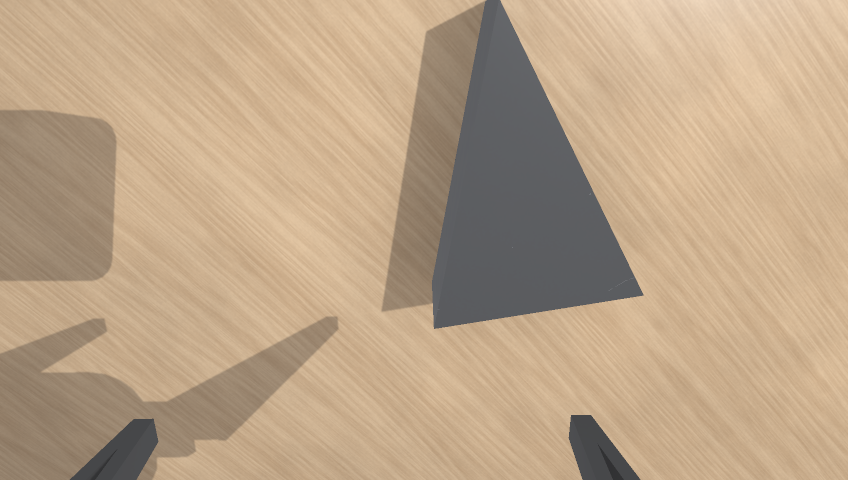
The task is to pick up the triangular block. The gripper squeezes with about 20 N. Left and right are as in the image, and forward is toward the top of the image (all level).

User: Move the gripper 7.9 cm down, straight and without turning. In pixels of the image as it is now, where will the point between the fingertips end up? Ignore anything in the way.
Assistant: [387, 247]

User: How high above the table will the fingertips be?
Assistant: 2.0 cm

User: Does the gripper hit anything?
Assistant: Yes.
